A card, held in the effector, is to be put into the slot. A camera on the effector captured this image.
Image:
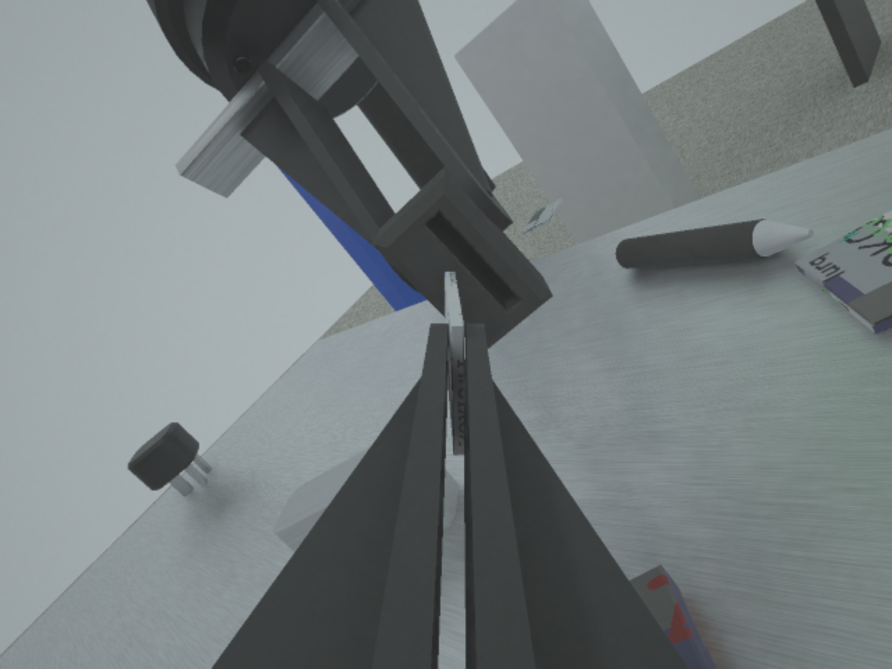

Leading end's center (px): (450, 325)
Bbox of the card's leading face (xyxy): [444, 271, 456, 376]
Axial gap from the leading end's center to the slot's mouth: 1.6 mm
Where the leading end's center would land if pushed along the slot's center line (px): (450, 322)
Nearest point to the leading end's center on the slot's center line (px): (474, 266)
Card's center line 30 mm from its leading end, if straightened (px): (452, 392)
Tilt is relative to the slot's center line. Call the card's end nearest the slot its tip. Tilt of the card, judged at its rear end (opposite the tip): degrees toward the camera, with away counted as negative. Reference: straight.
2°
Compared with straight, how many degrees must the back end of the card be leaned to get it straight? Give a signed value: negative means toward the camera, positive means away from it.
+2°
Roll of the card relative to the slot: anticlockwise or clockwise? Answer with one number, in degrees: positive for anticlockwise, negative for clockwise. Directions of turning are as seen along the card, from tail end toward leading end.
-41
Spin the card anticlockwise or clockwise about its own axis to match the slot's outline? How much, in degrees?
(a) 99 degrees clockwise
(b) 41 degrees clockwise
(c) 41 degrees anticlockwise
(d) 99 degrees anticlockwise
c
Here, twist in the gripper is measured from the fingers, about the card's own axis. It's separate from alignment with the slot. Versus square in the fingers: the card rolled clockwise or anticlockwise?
Anticlockwise
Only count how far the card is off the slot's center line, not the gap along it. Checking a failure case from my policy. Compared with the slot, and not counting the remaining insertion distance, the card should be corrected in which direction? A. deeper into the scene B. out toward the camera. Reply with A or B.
B
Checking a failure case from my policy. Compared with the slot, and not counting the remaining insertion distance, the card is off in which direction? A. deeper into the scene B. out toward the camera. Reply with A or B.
A
